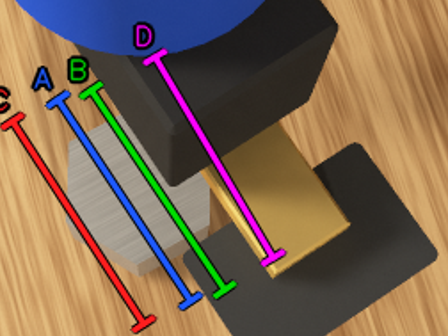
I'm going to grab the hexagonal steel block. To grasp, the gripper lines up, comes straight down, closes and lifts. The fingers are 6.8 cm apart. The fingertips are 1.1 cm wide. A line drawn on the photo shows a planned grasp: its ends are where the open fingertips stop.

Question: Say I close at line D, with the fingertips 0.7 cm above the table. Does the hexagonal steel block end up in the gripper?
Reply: No.
